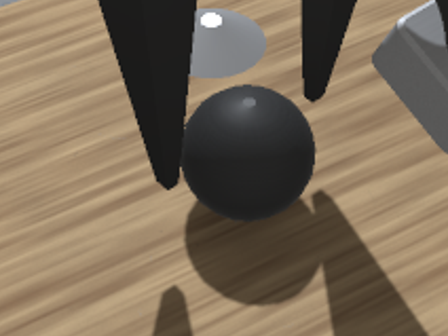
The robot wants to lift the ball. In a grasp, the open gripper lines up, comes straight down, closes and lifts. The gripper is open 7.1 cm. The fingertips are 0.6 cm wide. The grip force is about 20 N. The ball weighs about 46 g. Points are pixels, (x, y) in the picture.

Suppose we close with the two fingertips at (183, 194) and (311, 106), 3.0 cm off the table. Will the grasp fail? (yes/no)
no
